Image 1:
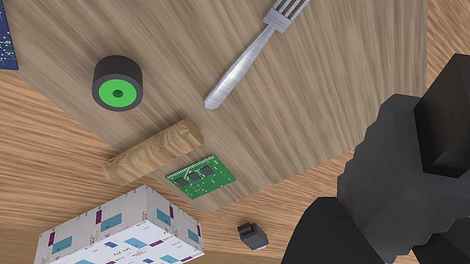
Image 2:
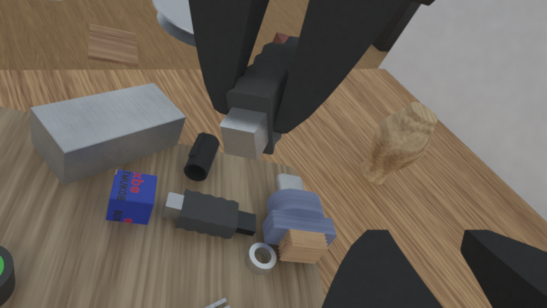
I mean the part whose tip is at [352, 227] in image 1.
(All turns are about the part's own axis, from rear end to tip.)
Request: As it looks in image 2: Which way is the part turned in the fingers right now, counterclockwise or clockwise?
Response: Counterclockwise

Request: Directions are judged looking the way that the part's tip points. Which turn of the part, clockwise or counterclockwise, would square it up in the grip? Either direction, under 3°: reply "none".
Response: Counterclockwise

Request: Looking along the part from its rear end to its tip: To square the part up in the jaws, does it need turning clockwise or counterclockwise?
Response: Counterclockwise
